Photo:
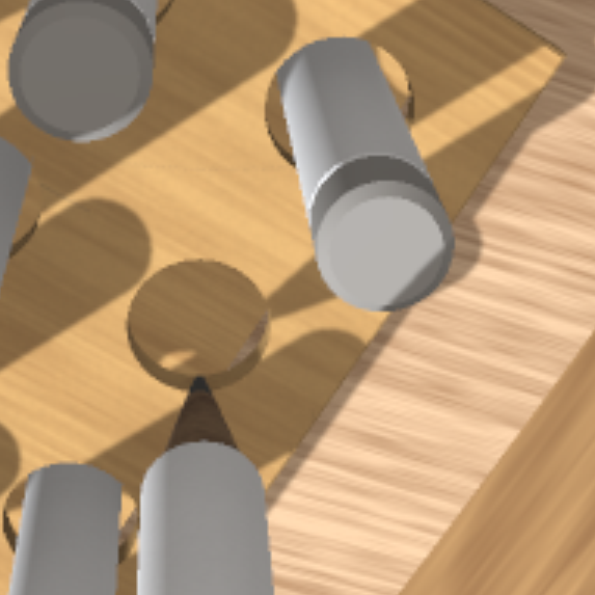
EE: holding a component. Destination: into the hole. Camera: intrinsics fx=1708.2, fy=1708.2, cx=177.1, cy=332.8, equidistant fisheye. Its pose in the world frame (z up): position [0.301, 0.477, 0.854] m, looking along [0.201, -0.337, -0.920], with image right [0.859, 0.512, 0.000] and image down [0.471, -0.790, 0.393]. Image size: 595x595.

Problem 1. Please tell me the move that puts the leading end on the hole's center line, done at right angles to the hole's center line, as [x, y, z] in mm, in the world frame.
[-1.5, 2.5, 0.0]
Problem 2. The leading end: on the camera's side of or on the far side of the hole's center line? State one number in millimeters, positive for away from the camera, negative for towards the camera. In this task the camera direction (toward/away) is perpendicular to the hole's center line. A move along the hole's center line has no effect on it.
3.0
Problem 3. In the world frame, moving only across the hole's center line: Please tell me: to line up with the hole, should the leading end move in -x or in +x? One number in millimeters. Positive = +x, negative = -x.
-1.5
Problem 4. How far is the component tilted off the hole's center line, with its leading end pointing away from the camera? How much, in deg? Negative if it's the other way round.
0
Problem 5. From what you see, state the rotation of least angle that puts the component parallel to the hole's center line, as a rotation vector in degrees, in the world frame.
[0, 0, 0]
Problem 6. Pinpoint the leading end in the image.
[199, 379]
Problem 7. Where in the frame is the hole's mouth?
[198, 326]
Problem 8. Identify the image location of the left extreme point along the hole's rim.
[126, 328]
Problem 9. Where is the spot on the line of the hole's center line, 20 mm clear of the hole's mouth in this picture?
[200, 408]
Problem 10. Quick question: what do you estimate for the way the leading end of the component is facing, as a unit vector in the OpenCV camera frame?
[0.00, -0.39, 0.92]
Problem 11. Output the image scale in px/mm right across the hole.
9.4
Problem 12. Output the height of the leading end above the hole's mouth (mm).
7.0 mm
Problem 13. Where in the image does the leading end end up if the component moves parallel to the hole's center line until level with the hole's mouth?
[198, 352]
